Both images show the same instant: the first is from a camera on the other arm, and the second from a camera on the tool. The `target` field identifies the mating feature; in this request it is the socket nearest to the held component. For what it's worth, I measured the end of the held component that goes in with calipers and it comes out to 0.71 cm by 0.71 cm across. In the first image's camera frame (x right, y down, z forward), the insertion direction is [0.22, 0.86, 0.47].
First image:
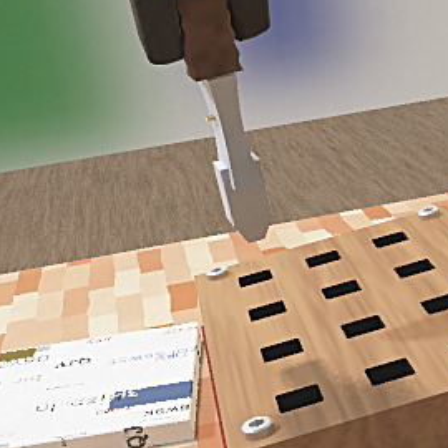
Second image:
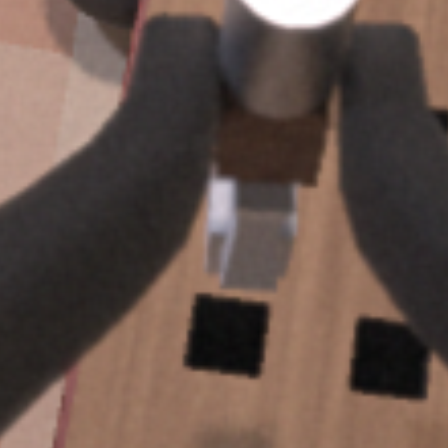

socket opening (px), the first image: (281, 350)
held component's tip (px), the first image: (255, 238)
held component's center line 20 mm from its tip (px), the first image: (227, 125)
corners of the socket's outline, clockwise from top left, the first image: (259, 348), (298, 337), (304, 351), (264, 363)
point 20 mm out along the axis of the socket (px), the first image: (252, 248)
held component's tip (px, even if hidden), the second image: (244, 252)
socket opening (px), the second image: (227, 335)
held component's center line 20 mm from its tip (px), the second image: (260, 165)
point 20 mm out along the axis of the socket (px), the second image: (233, 257)
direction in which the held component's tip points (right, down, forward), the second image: [-0.10, 0.54, 0.84]
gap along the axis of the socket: 22 mm
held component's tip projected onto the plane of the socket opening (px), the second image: (236, 337)
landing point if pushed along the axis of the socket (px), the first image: (286, 348)
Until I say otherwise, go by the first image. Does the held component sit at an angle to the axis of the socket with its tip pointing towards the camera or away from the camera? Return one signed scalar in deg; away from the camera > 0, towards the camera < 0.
1
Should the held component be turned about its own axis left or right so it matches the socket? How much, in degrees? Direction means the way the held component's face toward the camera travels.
5° left
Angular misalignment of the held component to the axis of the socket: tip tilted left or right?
left
